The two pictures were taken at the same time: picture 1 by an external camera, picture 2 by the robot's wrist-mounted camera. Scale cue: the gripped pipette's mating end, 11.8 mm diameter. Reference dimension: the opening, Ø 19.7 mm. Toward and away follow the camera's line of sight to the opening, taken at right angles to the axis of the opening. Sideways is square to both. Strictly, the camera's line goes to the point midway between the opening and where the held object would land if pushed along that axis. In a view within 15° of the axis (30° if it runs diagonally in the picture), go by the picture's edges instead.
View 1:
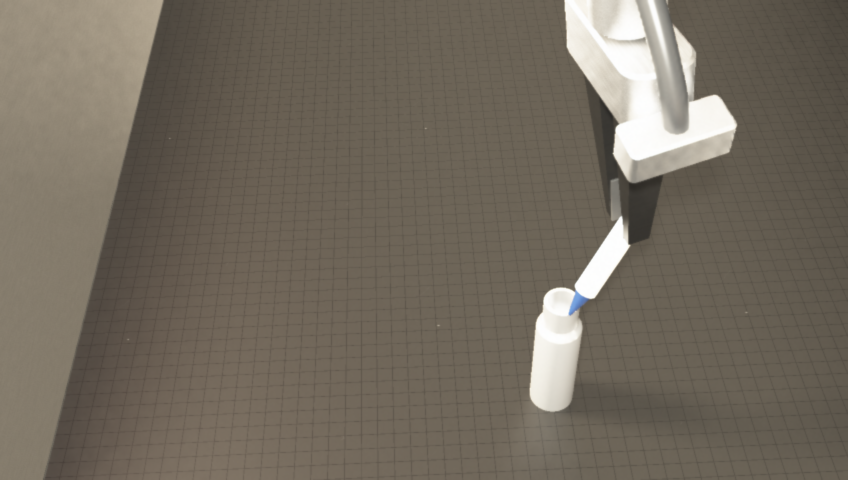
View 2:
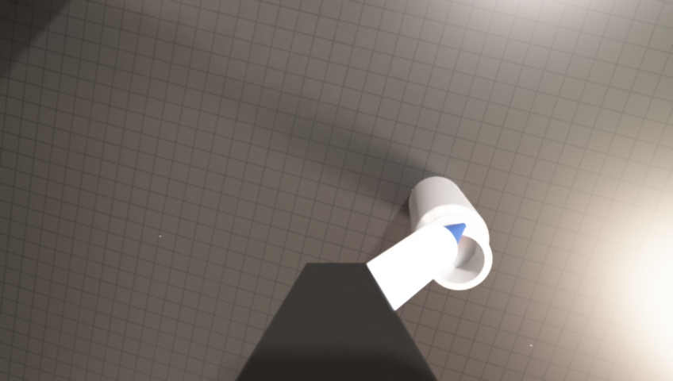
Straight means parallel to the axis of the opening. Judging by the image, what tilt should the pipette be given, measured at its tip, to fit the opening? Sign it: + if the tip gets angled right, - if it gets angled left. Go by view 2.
-33°
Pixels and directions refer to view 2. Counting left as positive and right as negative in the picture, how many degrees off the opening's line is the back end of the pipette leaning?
33°
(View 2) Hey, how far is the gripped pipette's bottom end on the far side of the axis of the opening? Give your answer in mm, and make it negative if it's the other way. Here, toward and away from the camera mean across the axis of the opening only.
-12.0
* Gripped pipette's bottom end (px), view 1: [569, 314]
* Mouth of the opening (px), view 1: [562, 301]
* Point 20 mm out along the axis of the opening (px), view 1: [564, 281]
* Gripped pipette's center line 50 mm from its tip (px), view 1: [608, 255]
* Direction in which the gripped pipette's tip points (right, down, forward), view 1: [-0.46, 0.79, 0.41]
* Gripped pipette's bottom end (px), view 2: [463, 225]
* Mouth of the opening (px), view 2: [458, 259]
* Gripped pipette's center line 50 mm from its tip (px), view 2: [387, 281]
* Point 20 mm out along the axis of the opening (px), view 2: [466, 278]
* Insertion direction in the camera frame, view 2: [0.13, -0.17, 0.98]
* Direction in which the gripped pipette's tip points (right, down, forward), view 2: [0.64, -0.27, 0.72]
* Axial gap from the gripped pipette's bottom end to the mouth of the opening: 2.0 mm
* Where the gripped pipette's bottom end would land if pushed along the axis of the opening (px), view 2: [462, 223]
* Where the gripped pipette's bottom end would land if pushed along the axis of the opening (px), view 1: [568, 316]
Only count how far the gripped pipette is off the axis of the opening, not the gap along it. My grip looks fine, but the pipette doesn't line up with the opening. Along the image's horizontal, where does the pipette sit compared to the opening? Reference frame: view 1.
To the right of it.
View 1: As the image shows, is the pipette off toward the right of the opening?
Yes
